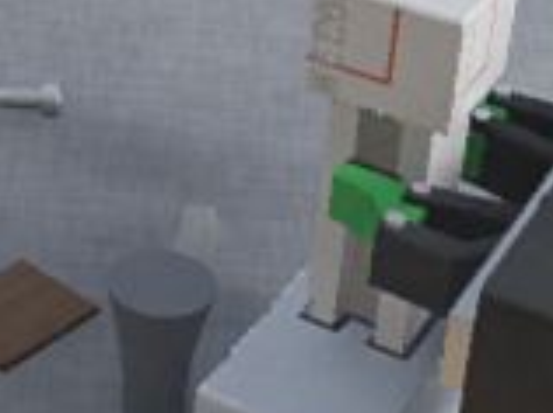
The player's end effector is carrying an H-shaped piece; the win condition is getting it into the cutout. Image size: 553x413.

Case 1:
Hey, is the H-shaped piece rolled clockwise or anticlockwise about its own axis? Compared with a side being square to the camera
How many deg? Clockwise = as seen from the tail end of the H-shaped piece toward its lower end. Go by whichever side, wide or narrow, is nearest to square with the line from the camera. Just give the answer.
Clockwise, 19°

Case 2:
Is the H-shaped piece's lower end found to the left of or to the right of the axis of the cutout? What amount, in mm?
Left, 0.4 mm

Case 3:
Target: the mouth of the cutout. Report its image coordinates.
(375, 308)

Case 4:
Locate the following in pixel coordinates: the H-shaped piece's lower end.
(374, 309)

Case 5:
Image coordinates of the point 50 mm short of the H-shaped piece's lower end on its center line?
(395, 147)

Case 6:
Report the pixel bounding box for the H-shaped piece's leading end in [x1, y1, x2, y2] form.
[310, 271, 436, 349]

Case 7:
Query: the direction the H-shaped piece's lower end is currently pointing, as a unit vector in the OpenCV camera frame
[-0.03, 0.91, 0.42]

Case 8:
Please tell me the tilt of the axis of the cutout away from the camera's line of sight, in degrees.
53°

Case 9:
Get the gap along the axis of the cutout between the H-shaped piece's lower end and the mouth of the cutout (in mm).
0.2 mm

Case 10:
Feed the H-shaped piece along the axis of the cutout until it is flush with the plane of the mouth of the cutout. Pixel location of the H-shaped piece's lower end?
(373, 310)

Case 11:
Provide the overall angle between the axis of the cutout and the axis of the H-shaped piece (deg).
0°
